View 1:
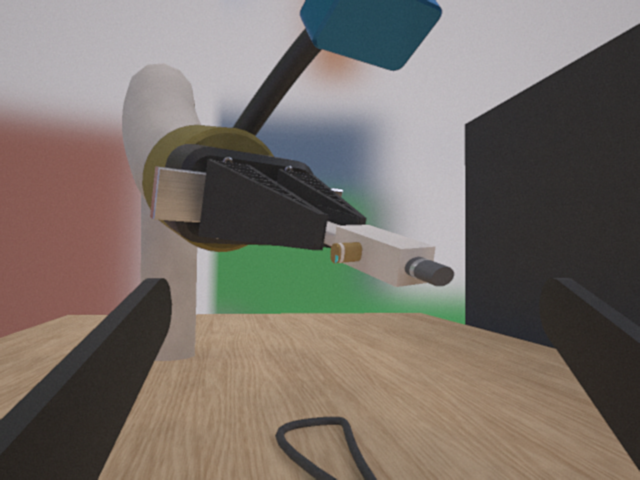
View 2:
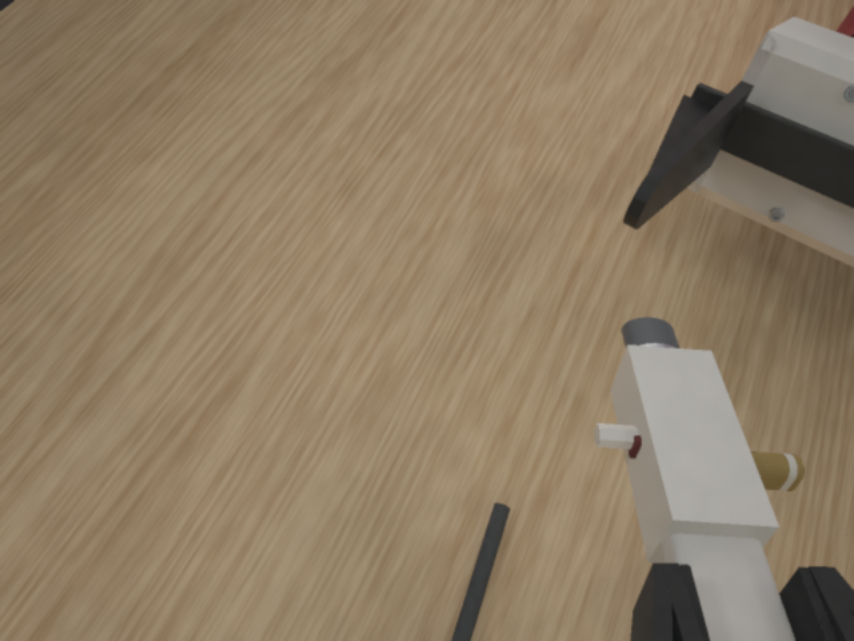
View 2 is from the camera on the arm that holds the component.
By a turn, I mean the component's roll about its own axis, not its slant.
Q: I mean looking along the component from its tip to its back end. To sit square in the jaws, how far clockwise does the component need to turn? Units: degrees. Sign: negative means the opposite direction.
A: 5
